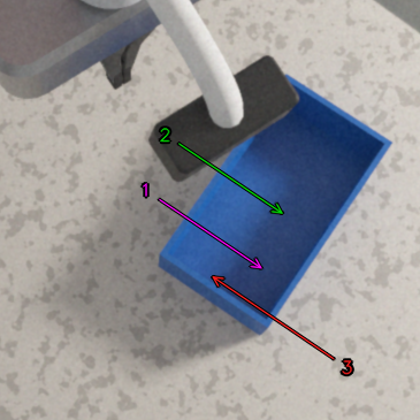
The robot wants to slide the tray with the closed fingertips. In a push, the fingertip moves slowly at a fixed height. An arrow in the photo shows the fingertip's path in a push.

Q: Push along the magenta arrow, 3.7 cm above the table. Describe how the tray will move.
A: It slides, and turns counterclockwise by about 35° (seen from above).
